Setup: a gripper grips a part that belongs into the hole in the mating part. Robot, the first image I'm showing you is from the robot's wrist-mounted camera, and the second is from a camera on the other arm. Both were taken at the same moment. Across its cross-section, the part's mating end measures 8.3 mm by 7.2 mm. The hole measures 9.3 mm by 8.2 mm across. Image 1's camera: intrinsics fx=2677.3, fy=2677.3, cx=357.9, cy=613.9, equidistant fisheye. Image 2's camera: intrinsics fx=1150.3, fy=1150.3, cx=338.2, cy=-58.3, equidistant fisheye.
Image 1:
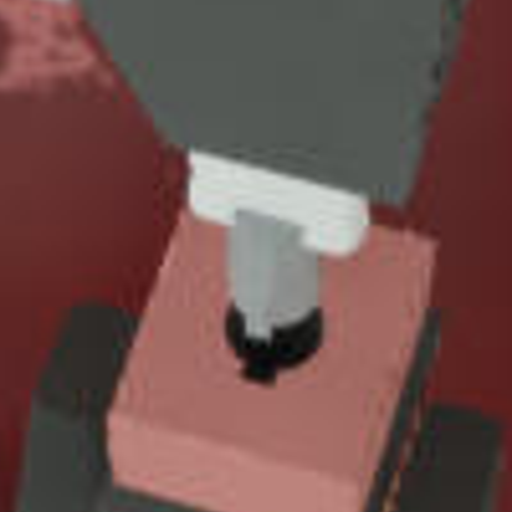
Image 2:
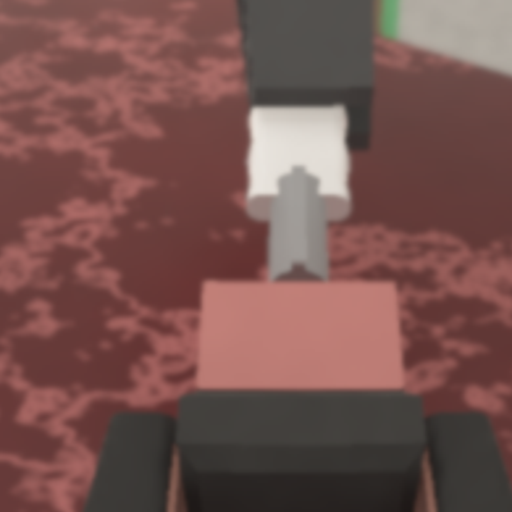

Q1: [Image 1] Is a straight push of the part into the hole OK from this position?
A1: Yes. It's lined up and straight, so push it straight in.
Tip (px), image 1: (275, 285)
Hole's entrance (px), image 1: (274, 326)
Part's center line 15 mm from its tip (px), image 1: (278, 197)
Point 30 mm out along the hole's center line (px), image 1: (279, 149)
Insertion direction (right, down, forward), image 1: [-0.04, 0.31, 0.95]
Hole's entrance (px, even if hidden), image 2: (298, 342)
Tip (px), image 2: (298, 288)
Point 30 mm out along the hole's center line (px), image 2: (297, 163)
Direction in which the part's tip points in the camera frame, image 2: [0.03, 0.55, -0.84]
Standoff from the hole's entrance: 8.1 mm
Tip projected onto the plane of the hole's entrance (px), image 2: (299, 341)
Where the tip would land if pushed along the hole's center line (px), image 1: (273, 328)
